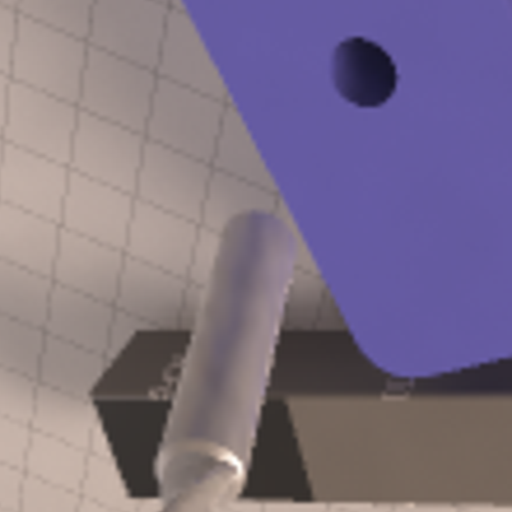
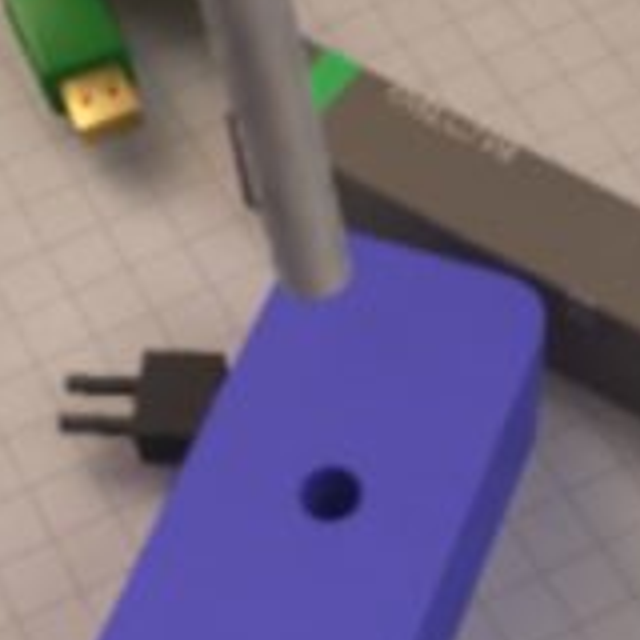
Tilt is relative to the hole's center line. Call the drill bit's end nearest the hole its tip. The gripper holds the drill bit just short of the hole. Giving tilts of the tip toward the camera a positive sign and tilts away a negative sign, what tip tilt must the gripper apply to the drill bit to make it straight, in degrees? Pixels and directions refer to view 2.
-11°
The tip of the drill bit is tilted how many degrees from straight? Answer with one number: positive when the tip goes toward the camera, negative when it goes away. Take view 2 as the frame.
+11°
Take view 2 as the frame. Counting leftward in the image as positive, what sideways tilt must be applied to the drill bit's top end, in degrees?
-4°
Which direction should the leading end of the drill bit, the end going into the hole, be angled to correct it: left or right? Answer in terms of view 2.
left
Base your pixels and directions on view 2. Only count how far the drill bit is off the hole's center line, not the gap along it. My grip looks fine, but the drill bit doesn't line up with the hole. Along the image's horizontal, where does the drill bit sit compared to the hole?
To the right of it.
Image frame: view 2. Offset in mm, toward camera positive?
-2.0 mm
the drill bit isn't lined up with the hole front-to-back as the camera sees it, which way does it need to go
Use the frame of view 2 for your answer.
forward, toward the camera
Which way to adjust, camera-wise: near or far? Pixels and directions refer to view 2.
Near.
